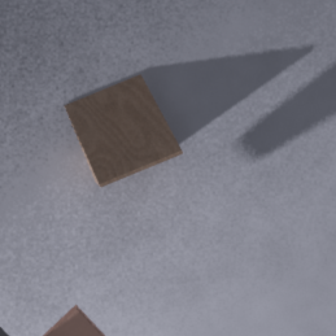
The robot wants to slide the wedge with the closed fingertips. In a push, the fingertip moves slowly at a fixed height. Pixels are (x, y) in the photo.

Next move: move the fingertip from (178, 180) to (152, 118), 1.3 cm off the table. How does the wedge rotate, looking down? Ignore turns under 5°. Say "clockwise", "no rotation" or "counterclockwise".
counterclockwise

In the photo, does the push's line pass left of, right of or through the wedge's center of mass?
Right of it

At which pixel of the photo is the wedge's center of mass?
(124, 139)

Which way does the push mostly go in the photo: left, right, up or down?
up
